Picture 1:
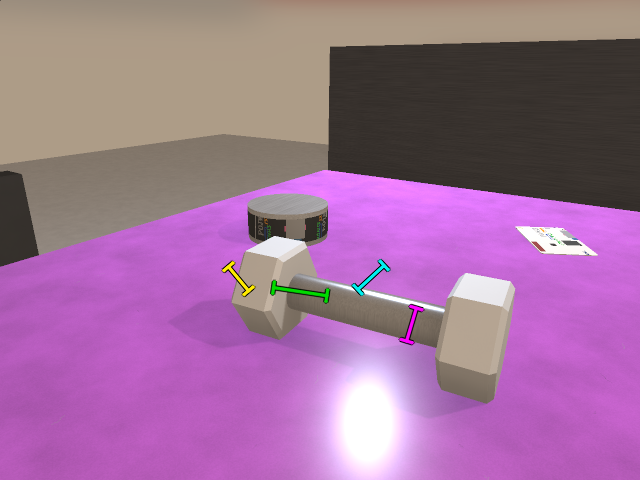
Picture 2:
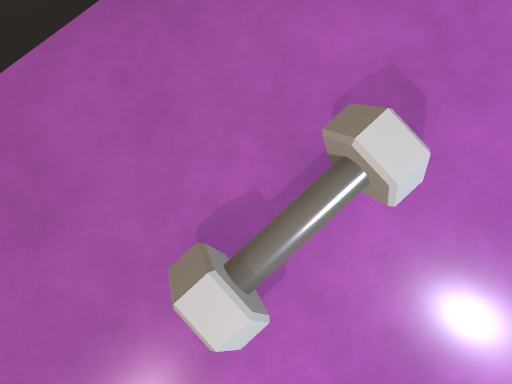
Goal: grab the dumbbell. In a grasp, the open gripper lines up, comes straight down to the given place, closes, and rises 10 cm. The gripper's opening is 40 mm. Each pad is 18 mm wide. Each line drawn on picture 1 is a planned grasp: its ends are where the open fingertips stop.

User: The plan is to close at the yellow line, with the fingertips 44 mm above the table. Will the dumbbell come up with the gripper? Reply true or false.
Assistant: false
